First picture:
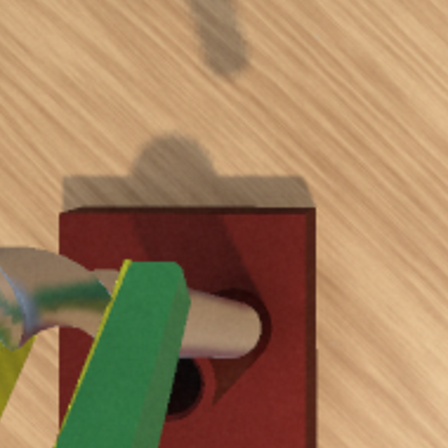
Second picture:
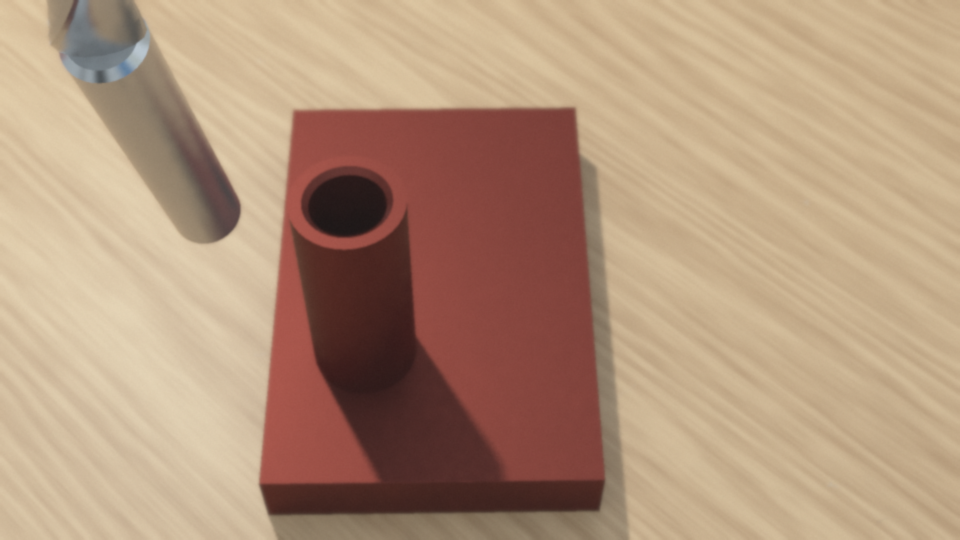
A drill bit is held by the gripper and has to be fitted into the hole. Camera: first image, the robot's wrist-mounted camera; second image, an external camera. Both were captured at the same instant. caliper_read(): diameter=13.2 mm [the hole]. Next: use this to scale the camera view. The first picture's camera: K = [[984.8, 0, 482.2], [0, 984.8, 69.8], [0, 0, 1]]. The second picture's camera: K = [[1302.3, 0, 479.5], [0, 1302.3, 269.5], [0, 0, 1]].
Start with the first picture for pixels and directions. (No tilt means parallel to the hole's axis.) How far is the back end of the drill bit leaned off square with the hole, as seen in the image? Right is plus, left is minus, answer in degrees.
2°
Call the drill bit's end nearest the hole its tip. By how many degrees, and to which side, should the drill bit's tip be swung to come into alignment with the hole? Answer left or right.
2 degrees, right
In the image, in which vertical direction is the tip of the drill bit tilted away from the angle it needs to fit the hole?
Down
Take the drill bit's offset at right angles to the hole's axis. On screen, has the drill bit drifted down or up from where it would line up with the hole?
Up
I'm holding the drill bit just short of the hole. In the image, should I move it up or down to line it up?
down
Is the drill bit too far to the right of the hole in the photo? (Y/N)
Y
